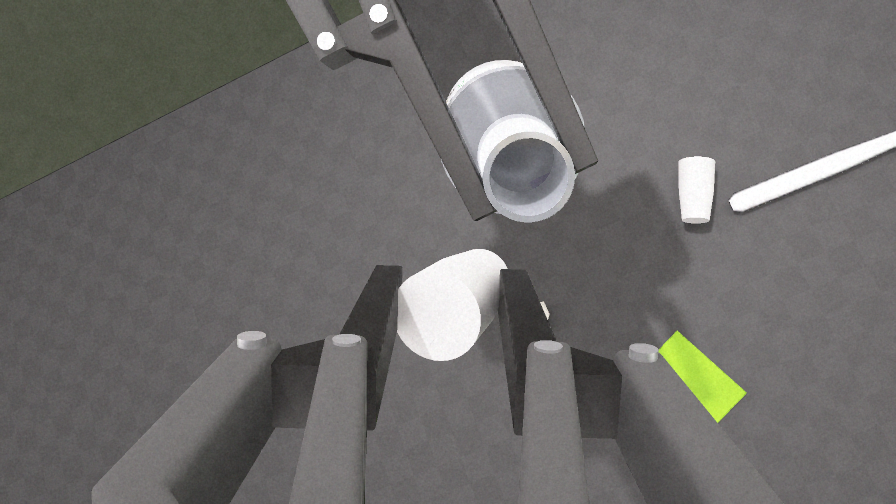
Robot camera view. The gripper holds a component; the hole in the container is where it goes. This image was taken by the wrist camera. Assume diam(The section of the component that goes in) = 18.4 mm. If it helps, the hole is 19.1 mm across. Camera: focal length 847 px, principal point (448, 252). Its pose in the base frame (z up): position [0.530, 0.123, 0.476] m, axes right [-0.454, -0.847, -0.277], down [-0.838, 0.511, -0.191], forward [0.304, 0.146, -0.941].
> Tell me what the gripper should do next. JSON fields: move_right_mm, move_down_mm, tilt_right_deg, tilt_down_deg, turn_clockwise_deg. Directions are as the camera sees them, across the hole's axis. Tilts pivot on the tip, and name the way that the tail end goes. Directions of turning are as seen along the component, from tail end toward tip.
{"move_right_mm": 11.5, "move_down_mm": -23.7, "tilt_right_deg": 18, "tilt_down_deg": 1, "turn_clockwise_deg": 0}
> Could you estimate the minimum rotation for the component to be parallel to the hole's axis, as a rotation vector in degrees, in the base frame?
[12, -11, 7]
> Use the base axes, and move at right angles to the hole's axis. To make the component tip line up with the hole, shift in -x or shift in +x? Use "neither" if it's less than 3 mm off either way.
+x
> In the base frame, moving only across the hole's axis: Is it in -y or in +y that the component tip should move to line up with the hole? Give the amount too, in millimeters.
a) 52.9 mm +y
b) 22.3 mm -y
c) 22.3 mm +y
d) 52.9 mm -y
b
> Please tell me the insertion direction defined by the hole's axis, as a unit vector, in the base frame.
[0.50, 0.00, -0.87]
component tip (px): (481, 277)
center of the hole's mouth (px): (528, 177)
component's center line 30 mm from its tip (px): (440, 312)
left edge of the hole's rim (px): (489, 177)
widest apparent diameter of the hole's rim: 79 px
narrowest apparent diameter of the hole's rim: 77 px
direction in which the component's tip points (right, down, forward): [0.32, -0.21, 0.92]
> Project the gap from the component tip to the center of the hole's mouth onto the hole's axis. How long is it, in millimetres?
Unclear when looking along the axis: roughly 0 to 11 mm. A side view would settle it.
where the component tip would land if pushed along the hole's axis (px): (480, 271)
